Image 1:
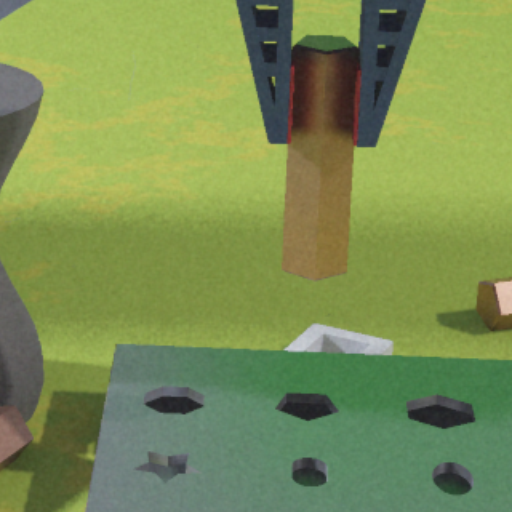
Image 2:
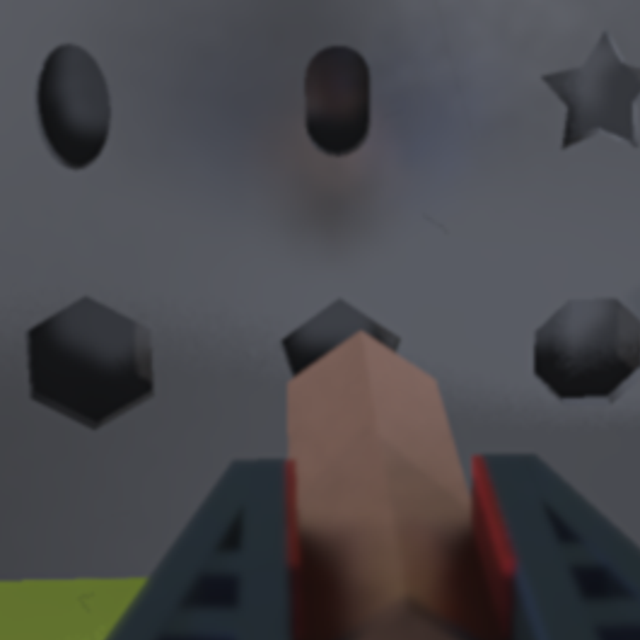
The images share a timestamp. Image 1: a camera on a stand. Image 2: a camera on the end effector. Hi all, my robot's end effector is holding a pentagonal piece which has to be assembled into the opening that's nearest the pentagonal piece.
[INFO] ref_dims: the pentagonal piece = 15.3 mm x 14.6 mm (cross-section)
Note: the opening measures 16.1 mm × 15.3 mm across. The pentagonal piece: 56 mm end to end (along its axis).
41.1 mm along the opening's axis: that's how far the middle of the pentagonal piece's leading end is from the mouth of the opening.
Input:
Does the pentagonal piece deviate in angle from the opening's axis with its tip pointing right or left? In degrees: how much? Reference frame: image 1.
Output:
0 degrees
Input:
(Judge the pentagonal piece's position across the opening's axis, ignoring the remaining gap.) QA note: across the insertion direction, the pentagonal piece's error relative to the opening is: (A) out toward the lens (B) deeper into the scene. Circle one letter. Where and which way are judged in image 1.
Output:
A
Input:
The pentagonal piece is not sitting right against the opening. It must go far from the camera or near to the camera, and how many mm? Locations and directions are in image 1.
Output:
Far from the camera, by 10.2 mm.
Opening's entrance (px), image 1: (306, 405)
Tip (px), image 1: (313, 269)
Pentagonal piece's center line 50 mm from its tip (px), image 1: (324, 66)
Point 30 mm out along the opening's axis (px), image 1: (312, 295)
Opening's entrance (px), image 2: (340, 358)
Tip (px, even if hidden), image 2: (360, 401)
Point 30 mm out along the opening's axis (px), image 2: (351, 448)
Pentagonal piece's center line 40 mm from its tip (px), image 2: (389, 590)
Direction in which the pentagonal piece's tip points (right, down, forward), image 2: [-0.01, -0.32, 0.95]
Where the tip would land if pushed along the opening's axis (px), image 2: (343, 285)
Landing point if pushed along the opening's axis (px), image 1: (305, 424)
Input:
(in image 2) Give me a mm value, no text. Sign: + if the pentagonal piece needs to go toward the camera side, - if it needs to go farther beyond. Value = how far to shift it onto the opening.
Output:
-10.0
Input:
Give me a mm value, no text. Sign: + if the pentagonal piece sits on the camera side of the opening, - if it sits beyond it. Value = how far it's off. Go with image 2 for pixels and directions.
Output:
10.0
